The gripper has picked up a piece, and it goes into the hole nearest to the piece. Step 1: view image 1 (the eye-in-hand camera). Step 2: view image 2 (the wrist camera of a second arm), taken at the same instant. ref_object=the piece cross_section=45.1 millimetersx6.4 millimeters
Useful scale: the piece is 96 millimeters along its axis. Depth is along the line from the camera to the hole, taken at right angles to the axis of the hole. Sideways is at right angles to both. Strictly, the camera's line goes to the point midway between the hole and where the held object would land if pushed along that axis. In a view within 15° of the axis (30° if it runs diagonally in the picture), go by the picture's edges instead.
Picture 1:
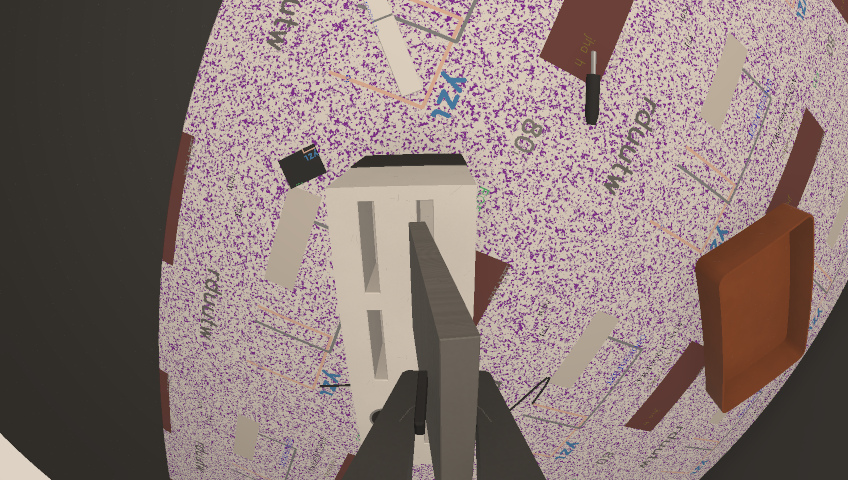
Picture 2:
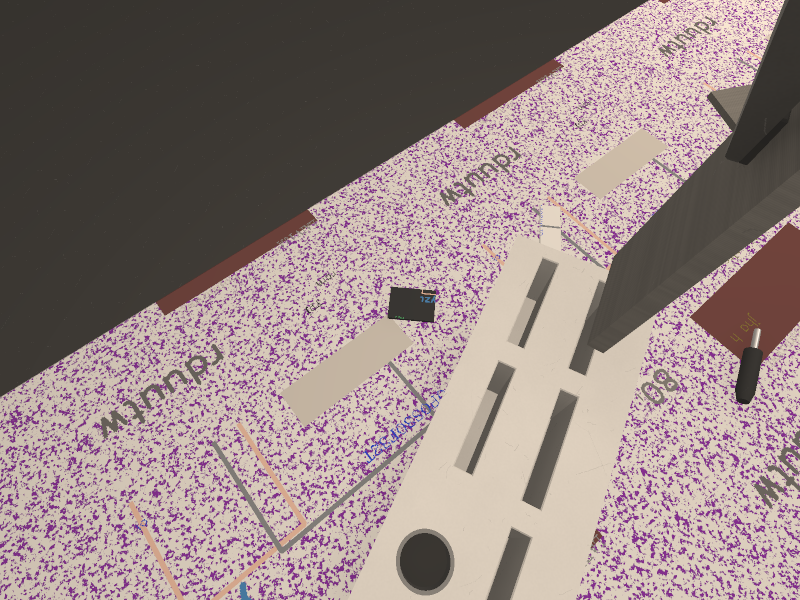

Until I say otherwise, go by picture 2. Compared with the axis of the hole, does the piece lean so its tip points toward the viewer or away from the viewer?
toward

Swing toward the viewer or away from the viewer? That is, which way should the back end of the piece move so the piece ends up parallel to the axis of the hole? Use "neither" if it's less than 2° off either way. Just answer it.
toward

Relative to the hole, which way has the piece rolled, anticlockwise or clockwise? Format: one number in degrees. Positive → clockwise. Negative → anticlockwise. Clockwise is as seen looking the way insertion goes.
0

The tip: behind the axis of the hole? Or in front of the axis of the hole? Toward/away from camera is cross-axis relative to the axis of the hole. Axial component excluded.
in front

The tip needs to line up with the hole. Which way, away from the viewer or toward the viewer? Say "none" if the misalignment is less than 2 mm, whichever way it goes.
away

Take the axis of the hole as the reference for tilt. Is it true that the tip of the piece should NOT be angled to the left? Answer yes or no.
yes

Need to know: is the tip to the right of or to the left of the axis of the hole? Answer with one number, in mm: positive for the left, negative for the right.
1.5

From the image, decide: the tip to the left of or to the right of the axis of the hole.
left
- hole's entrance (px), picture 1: [425, 249]
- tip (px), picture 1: [418, 276]
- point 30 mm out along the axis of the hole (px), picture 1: [423, 276]
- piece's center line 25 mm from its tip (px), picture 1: [423, 299]
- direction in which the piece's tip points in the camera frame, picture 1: [-0.09, -0.23, 0.97]
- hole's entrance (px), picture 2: [592, 325]
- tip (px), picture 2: [608, 302]
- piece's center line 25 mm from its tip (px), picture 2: [648, 266]
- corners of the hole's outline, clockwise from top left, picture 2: [599, 280], [615, 286], [585, 375], [568, 367]
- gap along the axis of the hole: 24.5 mm
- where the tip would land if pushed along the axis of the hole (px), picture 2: [585, 327]
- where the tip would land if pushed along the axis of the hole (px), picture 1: [420, 253]

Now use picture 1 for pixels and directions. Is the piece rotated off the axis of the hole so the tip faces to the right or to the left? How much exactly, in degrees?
6° left

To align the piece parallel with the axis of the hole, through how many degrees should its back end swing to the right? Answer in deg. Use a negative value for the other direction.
-6

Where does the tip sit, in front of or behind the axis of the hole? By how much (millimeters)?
2.6 mm behind
